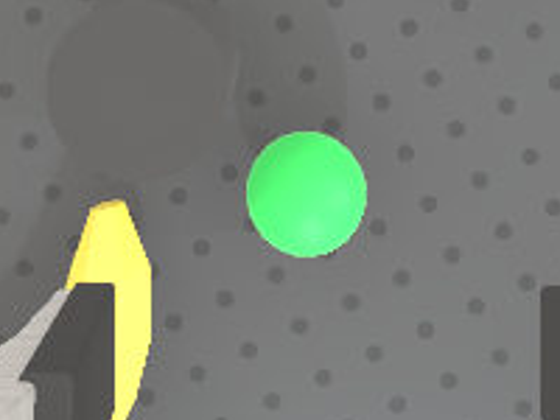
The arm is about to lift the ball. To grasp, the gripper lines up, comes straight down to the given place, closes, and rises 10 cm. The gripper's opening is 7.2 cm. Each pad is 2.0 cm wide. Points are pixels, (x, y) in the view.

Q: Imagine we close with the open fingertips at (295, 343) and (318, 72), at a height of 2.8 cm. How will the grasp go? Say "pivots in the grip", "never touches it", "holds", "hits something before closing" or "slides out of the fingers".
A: slides out of the fingers
